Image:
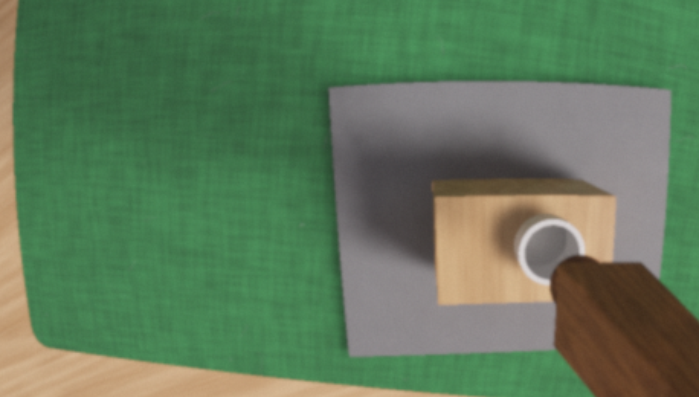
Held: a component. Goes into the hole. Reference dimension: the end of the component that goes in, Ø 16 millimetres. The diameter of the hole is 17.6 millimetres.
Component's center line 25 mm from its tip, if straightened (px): (607,319)
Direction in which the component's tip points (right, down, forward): [-0.04, -0.38, 0.93]
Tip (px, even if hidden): (577,283)
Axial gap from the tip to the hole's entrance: 29.2 mm
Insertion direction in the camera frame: [0.00, -0.38, 0.93]
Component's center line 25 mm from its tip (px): (611,320)
